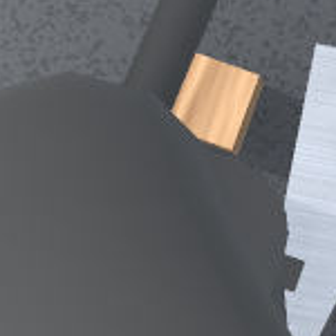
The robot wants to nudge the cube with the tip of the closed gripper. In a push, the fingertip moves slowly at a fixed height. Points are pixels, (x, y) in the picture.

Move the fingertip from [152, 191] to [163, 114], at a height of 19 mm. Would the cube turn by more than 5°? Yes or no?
Yes
